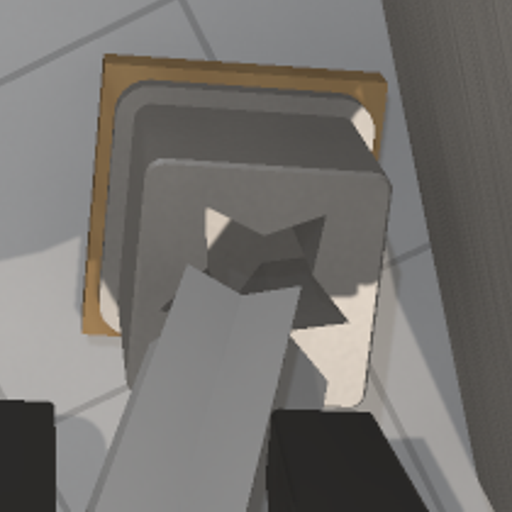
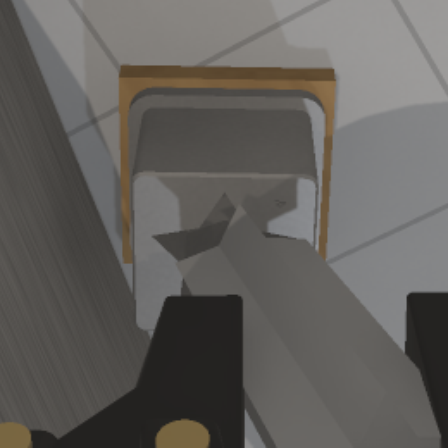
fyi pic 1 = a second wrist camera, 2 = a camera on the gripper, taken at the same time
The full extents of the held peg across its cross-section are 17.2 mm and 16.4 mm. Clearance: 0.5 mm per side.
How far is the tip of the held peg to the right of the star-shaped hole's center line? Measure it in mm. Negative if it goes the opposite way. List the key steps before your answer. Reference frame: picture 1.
Leading end at (239, 338), star-shaped hole at (257, 287)
Gap along the axis ≈ 6.1 mm
Pushed straight in, it lands at (230, 308)
Its miss has a component of 32.3 px left
Scale that way ≈ 10.15 px/mm
Offset = 32.3 / 10.15 = 3.2 mm
So: -3.2
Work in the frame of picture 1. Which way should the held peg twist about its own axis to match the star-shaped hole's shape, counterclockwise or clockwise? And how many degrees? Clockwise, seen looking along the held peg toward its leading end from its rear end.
clockwise, 2°
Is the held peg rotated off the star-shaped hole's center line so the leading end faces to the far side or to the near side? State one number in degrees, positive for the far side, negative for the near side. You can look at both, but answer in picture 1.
-5
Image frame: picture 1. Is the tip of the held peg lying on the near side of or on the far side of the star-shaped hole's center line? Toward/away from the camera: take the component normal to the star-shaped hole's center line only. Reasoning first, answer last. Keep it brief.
Picture 1: leading end at (239, 338), star-shaped hole at (257, 287)
Picture 2: leading end at (242, 271), star-shaped hole at (223, 256)
Let g be the gap along the axis, d the offset away from picture 1's camera, and s the offset to the right in picture 1
s ≈ -3.2 mm
In picture 1 it looks 3.9 mm out along the axis: 0.46 g + 0.89 d + 0.02 s = 3.9
In picture 2 it looks 1.7 mm out along the axis: 0.61 g - 0.74 d + 0.3 s = 1.7
Solving: g = 6.0 mm, d = 1.4 mm
So: far side
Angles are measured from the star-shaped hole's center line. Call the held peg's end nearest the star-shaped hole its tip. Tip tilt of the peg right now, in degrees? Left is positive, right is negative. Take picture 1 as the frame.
-20°
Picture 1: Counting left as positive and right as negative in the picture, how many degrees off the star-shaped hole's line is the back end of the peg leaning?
20°
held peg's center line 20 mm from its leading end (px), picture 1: (194, 490)
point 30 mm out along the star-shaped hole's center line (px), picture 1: (315, 460)
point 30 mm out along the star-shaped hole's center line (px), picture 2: (218, 435)
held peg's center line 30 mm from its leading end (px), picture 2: (332, 403)
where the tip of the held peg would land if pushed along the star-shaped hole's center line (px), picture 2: (242, 241)
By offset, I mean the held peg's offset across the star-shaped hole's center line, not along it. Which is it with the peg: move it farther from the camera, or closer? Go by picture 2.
Move it farther from the camera, 2.4 mm.
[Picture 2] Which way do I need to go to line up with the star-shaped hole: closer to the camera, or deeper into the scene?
Deeper into the scene.
